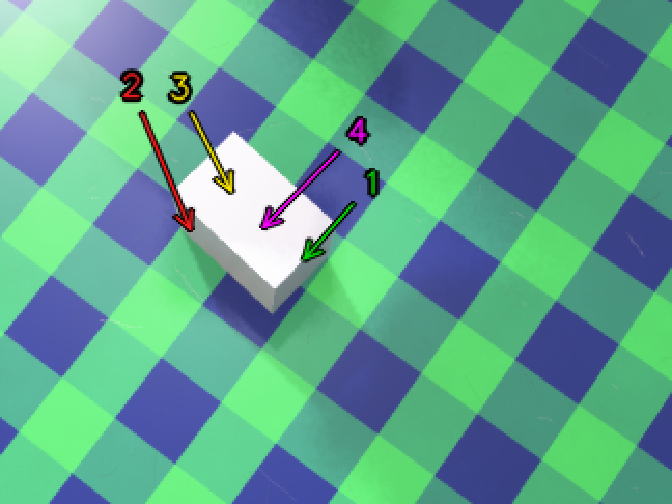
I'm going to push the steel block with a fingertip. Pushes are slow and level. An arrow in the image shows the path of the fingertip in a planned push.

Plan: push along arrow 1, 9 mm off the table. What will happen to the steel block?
It slides, and turns clockwise by about 25° (seen from above).
